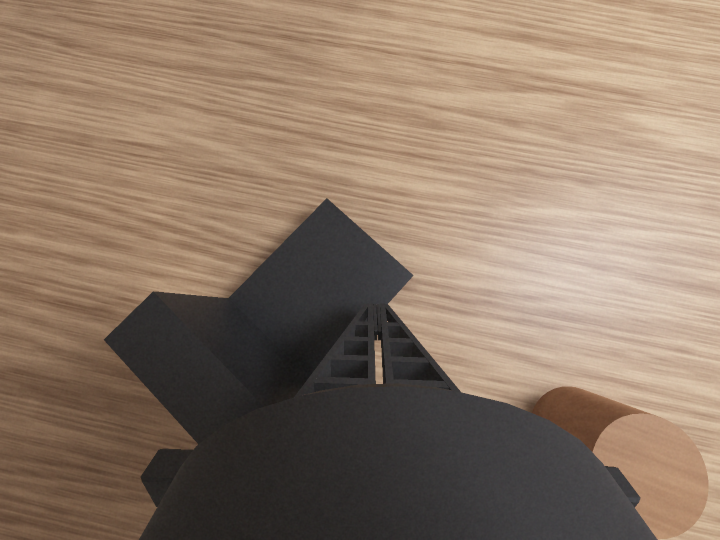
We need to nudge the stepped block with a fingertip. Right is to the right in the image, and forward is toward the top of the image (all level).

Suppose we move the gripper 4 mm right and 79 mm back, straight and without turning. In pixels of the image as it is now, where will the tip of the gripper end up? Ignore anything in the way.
(388, 527)

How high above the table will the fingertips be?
24 mm

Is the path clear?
Yes
